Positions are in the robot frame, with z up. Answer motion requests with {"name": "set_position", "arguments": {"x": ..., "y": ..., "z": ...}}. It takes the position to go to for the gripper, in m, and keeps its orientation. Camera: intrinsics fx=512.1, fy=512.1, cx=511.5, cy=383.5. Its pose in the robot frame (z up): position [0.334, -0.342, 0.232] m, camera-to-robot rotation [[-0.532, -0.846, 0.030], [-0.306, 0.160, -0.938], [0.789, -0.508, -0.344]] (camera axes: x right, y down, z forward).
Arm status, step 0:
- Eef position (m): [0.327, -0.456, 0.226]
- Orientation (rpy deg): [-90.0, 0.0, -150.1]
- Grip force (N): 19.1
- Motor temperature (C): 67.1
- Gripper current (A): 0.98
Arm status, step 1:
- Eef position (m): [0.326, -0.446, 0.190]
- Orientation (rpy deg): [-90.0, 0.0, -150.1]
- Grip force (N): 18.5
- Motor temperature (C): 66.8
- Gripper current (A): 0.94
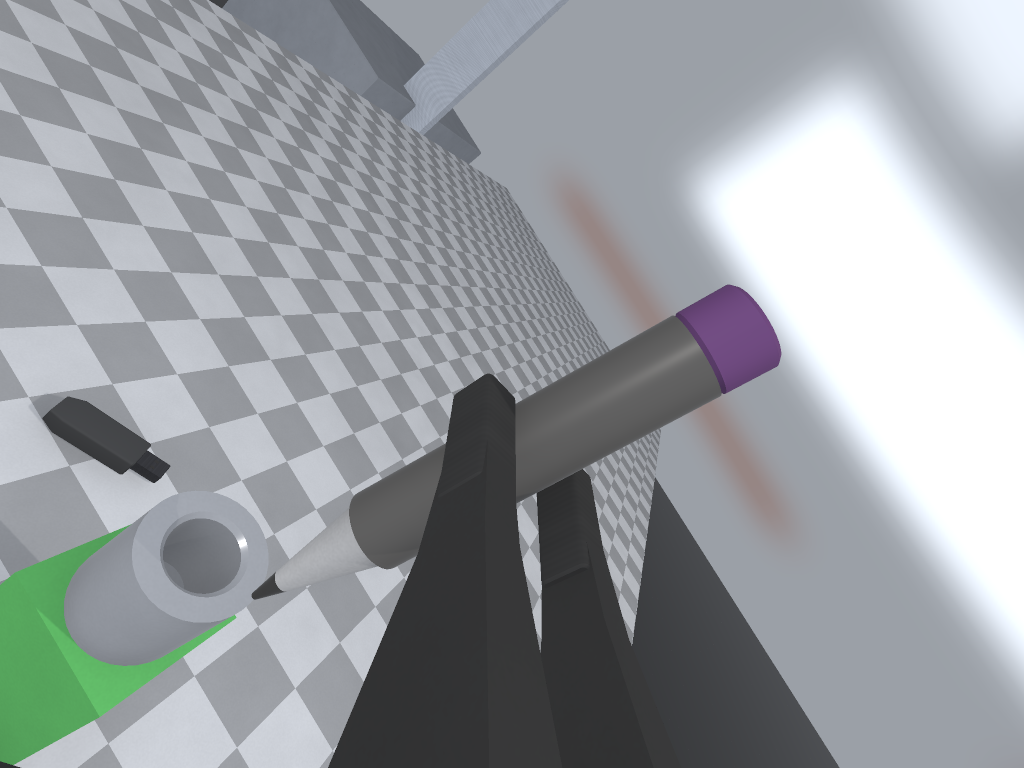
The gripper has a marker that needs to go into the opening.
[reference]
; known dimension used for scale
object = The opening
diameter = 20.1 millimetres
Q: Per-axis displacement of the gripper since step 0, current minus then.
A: [-0.001, 0.010, -0.036]

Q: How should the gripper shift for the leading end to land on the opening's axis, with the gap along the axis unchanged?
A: {"name": "set_position", "arguments": {"x": 0.341, "y": -0.451, "z": 0.190}}

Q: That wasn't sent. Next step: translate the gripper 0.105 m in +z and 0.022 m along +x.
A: {"name": "set_position", "arguments": {"x": 0.348, "y": -0.446, "z": 0.295}}

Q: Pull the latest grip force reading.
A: 18.5 N
